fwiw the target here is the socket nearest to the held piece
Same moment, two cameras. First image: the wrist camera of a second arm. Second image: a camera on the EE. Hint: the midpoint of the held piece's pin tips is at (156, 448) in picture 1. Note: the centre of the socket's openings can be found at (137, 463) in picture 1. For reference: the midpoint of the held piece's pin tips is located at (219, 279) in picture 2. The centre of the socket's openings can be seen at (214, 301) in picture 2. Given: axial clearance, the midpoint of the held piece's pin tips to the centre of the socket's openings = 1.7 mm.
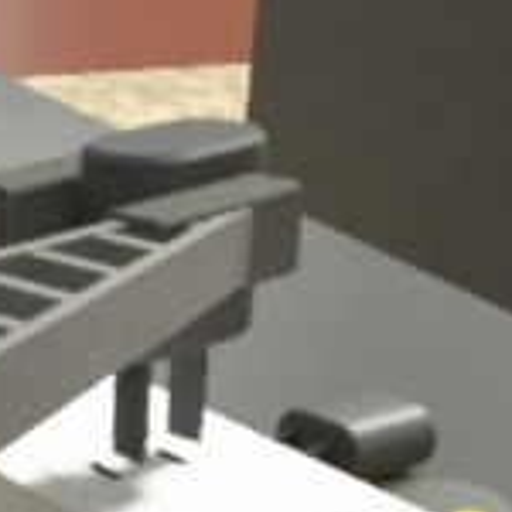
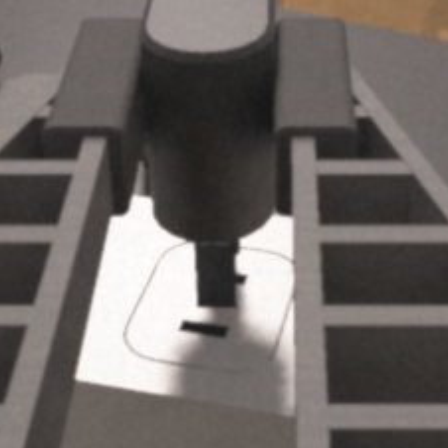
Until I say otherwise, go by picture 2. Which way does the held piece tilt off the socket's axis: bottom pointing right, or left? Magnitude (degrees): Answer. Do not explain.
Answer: 1° right

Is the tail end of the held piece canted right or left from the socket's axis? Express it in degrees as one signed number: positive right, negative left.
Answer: -1

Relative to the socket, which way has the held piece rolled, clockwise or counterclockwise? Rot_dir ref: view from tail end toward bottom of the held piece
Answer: Counterclockwise

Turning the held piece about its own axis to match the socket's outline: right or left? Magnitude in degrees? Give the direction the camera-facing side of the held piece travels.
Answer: 12° left

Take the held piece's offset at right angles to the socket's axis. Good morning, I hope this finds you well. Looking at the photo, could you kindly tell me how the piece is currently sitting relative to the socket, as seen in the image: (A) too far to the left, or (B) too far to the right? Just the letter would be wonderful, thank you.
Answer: B

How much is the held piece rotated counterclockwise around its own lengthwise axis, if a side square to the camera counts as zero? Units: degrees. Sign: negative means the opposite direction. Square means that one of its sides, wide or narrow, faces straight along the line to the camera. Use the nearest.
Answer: -4

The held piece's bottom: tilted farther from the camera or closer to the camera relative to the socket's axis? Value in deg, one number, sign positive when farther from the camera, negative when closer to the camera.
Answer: +1

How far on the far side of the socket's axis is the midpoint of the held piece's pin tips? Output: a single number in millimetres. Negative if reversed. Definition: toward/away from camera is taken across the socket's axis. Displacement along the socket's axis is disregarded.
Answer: +3.4
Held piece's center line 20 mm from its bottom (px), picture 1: (163, 326)
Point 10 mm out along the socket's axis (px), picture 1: (142, 402)
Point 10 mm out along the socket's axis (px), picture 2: (213, 251)
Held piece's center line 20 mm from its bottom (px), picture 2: (215, 176)
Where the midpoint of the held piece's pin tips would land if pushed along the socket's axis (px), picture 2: (219, 287)
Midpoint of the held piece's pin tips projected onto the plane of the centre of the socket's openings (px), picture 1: (155, 459)
